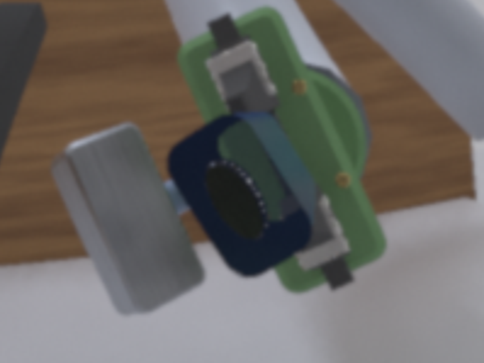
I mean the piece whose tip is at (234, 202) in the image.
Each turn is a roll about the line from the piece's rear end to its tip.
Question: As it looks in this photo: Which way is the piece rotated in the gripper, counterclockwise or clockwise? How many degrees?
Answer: 7° counterclockwise
